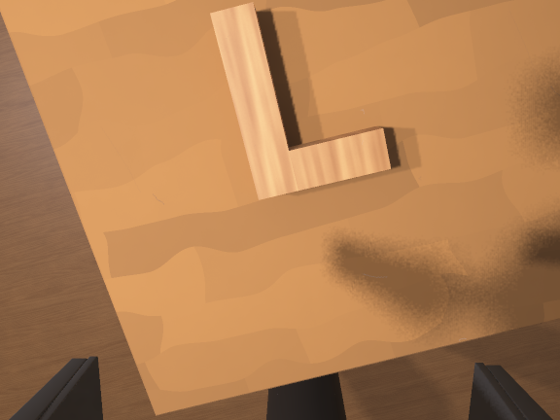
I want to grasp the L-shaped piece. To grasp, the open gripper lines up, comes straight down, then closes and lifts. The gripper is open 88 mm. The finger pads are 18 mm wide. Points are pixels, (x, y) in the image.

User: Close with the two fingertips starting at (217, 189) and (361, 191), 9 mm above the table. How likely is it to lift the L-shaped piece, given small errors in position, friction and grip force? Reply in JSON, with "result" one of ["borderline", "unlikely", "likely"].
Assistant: {"result": "unlikely"}
